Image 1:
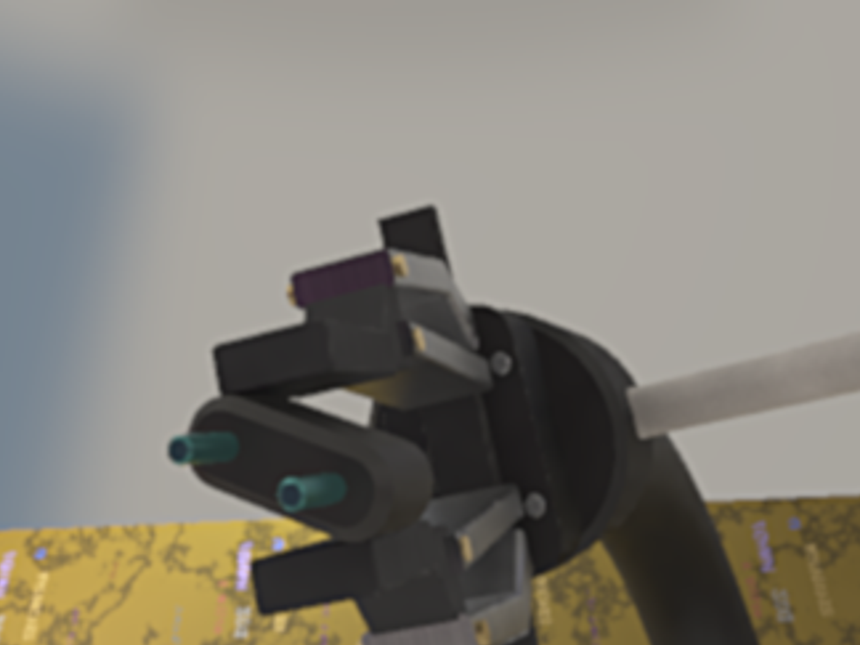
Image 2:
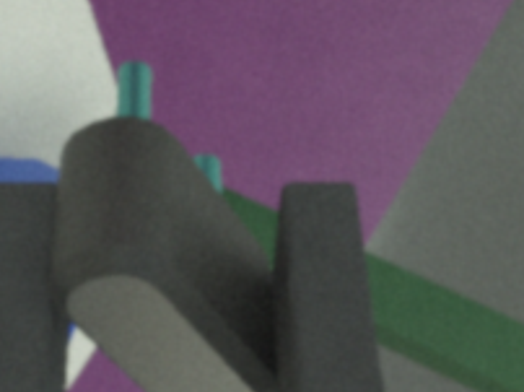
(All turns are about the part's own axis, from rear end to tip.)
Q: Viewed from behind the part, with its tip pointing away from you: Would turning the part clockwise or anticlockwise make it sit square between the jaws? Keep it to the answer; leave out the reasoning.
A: Clockwise
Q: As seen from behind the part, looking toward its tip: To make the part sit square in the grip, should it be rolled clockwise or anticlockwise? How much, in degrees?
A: Clockwise, 30°
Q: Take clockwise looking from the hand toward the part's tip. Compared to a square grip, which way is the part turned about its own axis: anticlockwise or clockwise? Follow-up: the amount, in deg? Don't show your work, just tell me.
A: Anticlockwise, 30°
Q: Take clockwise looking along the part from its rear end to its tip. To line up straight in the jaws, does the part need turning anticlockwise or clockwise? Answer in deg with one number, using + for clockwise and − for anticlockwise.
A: 30
